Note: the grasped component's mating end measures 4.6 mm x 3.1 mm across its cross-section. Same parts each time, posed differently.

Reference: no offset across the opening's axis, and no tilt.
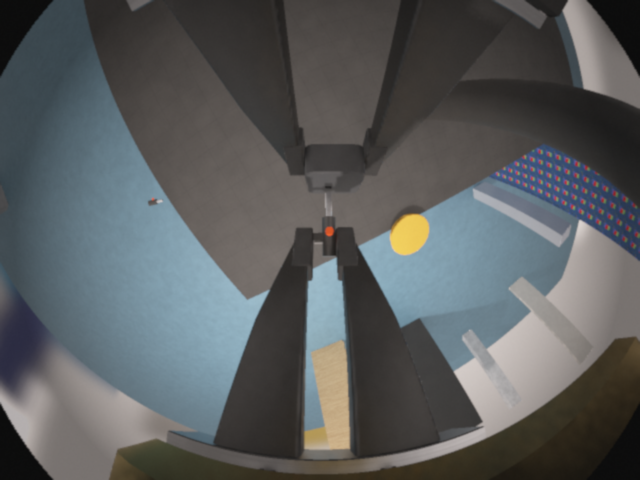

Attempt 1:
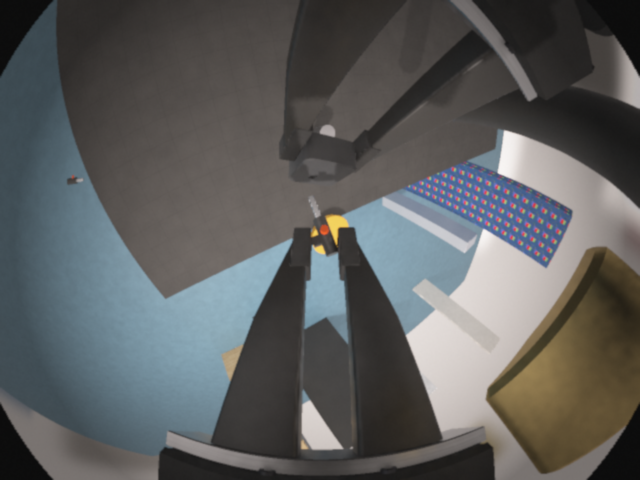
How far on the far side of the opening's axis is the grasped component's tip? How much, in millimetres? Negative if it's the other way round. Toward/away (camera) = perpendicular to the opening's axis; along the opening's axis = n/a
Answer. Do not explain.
+1.6
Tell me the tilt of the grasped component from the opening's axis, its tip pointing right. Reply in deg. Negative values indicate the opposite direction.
-19.5
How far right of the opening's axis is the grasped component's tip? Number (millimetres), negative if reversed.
-0.8
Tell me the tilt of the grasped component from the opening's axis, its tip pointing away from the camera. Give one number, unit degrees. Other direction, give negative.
+7.1
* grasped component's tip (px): [310, 197]
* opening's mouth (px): [312, 177]

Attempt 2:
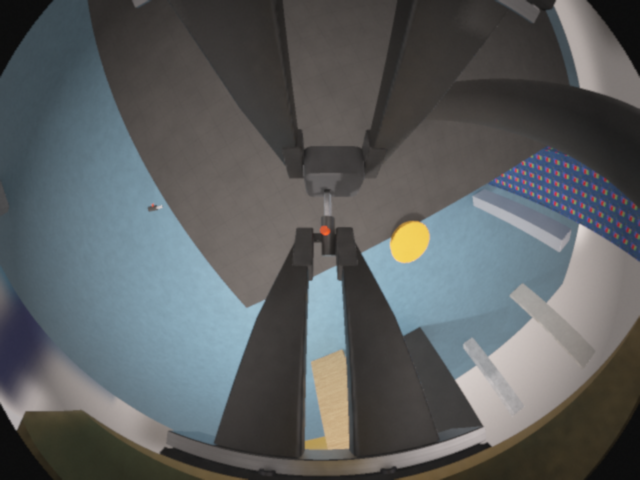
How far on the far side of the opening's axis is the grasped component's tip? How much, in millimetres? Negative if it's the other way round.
+2.1
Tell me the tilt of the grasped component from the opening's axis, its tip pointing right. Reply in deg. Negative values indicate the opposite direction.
-0.1
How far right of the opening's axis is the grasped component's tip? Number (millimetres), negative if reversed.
0.0
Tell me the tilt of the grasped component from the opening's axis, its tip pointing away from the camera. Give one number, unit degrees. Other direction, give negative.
+0.6
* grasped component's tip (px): [327, 194]
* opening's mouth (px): [327, 190]

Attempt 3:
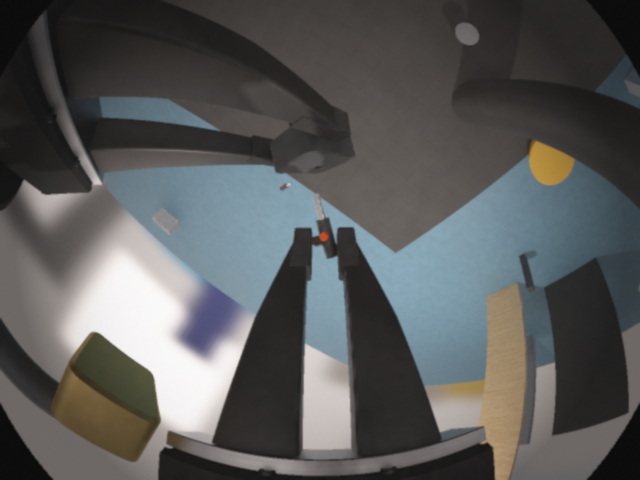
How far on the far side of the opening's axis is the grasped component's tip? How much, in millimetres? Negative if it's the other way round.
+5.0
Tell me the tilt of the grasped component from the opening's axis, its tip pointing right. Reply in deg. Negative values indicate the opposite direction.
-3.8
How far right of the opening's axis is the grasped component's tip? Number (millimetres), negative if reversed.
-4.5
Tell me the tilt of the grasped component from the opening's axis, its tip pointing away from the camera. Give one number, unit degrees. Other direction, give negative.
-3.8
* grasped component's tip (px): [315, 194]
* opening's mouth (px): [319, 167]

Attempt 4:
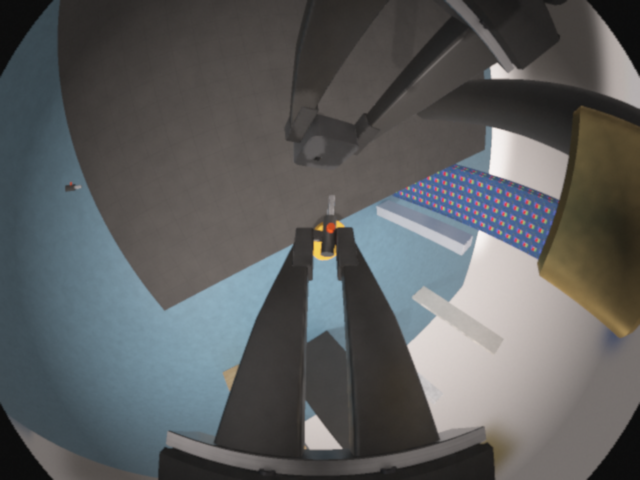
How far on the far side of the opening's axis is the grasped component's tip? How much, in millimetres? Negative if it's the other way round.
+3.9
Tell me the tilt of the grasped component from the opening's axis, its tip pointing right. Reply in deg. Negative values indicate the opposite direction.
+8.1
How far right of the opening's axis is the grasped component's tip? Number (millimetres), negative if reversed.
+7.0
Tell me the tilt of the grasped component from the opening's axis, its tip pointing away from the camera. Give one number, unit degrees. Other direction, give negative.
+8.9
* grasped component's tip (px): [331, 196]
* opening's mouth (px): [317, 158]

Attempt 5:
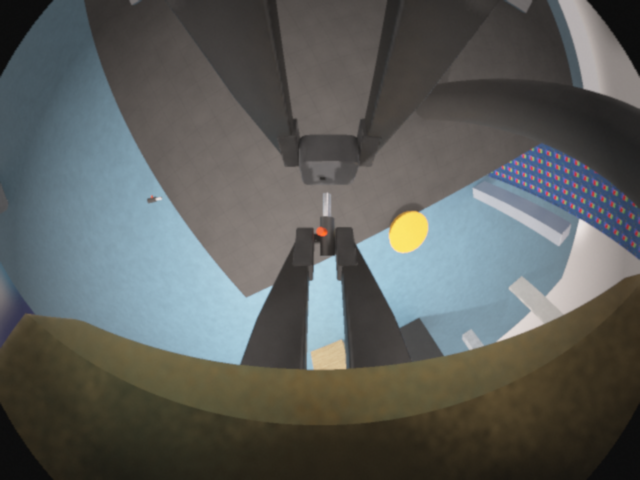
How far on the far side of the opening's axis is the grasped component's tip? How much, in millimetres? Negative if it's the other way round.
+1.0
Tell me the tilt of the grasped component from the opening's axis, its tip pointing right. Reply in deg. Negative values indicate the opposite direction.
0.0
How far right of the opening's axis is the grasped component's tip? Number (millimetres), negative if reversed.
+2.1
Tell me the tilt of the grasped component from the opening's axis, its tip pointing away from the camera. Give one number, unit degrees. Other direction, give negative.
0.0
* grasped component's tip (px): [326, 193]
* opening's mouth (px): [323, 178]

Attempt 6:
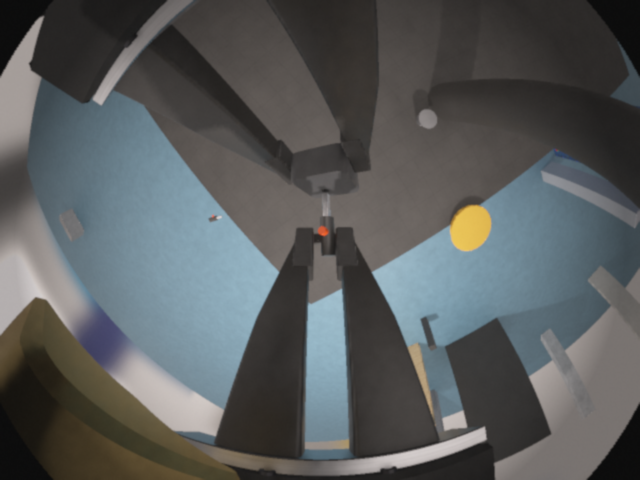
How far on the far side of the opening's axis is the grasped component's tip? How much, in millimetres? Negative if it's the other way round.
0.0
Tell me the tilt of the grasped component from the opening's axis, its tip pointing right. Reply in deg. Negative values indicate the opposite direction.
0.0
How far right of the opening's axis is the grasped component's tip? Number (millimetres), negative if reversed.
0.0
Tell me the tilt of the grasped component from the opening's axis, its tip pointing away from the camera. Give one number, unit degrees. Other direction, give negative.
+0.5
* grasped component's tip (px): [325, 194]
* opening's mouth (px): [325, 190]

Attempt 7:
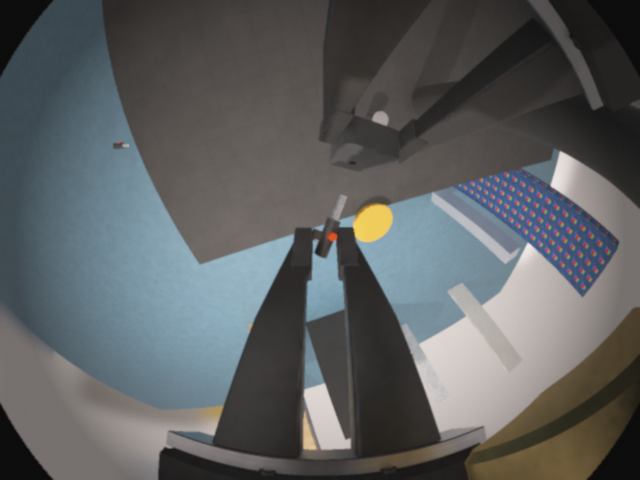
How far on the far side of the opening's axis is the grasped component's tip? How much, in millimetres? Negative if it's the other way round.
+2.7
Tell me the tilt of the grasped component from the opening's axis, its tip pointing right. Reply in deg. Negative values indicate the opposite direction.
+13.3
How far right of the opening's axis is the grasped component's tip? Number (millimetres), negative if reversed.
-3.0
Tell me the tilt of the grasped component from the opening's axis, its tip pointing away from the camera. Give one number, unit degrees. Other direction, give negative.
-6.5
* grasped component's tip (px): [343, 195]
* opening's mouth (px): [353, 163]
